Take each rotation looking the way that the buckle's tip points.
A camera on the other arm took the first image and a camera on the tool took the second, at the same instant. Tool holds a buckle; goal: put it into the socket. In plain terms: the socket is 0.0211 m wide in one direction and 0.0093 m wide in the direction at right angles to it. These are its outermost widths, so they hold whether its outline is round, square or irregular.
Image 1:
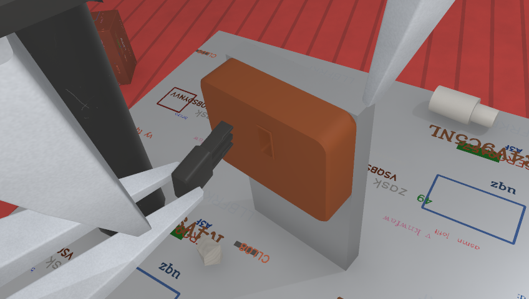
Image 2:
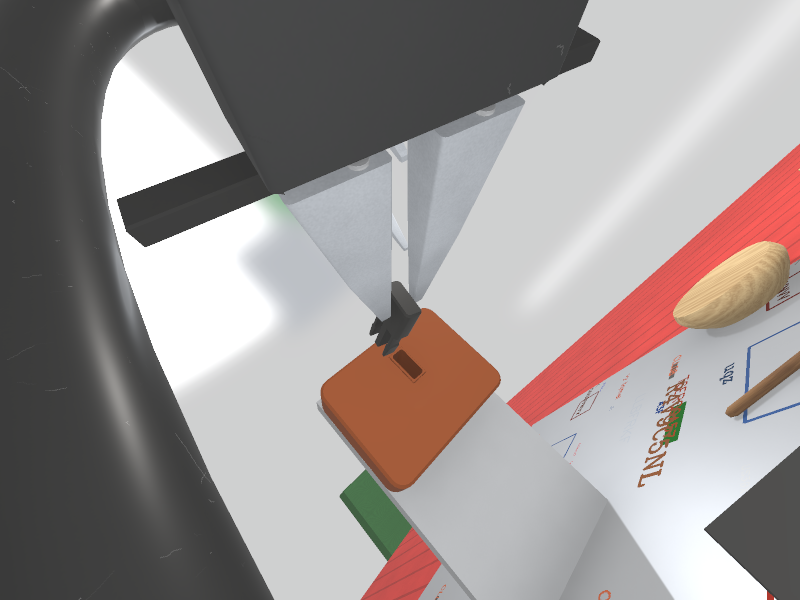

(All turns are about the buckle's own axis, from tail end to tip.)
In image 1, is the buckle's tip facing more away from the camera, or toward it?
Away
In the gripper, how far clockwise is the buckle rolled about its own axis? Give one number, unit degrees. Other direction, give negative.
0
